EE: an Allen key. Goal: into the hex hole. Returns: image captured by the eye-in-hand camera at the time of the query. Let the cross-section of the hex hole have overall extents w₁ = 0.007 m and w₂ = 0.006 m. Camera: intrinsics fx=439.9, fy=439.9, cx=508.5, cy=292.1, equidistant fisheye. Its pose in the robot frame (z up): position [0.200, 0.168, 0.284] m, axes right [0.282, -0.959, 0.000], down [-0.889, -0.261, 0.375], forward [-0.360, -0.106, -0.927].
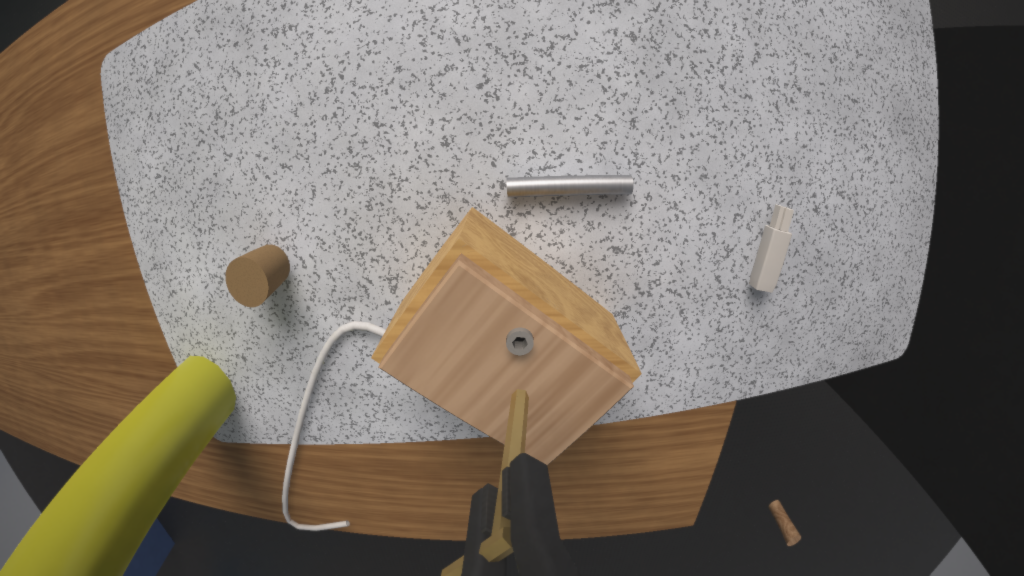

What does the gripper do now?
Swing the Allen key's back end 4° right and 3° to the far side, pivoting on its tip. Shift the Allen key 0.07 cm right and 0.11 cm to the near side. Then push it straight in.

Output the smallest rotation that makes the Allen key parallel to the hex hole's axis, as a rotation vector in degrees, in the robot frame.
[5, -2, 0]

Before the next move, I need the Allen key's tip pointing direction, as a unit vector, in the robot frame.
[-0.03, -0.09, -1.00]

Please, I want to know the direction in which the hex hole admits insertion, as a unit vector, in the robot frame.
[0.00, 0.00, -1.00]
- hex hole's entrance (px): (519, 343)
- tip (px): (520, 395)
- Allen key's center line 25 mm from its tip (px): (515, 438)
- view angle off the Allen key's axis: 32°

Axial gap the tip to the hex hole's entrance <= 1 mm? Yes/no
no
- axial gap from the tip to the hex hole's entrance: 3.68 cm
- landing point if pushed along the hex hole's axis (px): (518, 345)
